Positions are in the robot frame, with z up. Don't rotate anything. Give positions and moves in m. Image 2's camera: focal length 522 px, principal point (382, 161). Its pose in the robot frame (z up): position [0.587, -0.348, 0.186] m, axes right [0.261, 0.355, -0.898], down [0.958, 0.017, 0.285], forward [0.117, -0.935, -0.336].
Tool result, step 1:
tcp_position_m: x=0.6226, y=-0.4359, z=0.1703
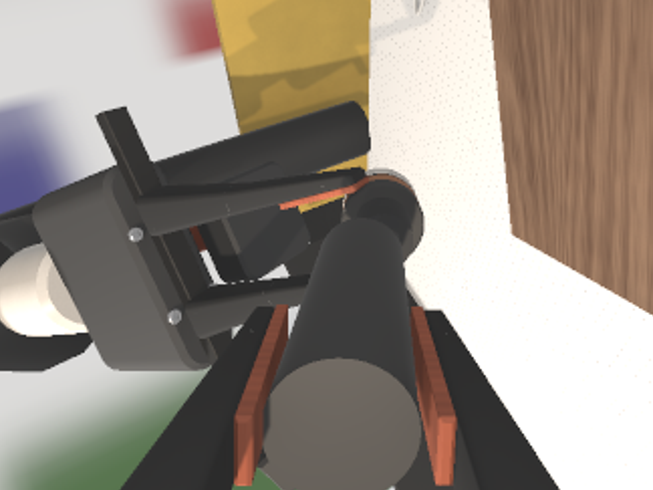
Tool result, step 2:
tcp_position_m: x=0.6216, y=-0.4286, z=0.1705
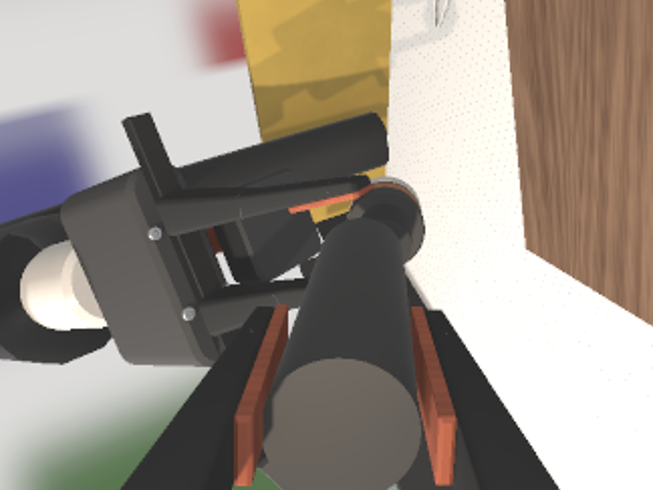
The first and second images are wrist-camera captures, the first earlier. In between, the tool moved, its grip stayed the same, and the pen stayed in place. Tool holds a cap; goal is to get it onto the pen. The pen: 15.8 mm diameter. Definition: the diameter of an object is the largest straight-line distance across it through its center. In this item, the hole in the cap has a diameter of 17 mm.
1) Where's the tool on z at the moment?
0.1705
